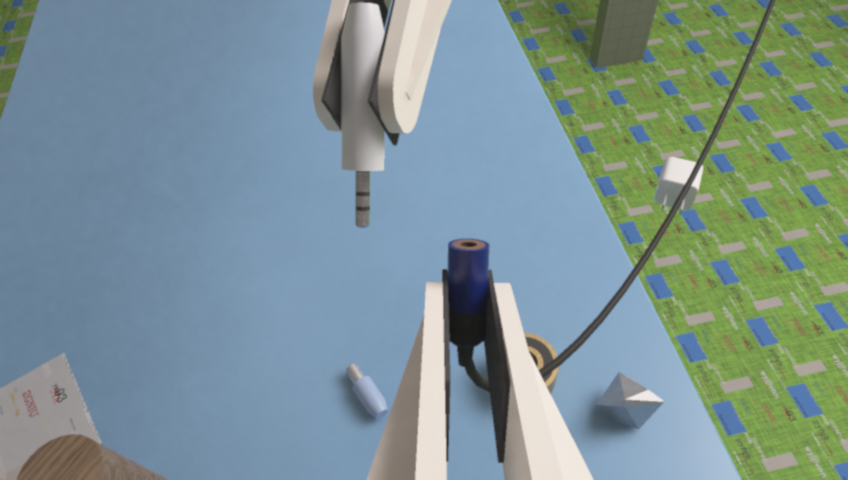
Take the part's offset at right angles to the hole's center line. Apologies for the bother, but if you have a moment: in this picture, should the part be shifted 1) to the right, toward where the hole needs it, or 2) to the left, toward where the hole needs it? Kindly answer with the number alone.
1
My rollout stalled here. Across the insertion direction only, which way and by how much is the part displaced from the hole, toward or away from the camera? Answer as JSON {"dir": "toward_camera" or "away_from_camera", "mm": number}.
{"dir": "away_from_camera", "mm": 12.9}
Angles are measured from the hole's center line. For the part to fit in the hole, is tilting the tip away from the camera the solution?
Yes
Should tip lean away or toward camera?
away
